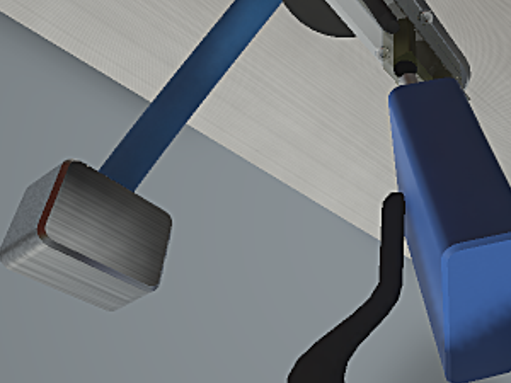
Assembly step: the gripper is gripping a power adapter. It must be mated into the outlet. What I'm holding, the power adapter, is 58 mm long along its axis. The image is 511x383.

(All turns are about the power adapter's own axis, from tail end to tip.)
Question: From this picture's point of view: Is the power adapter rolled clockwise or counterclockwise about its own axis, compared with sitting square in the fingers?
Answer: counterclockwise
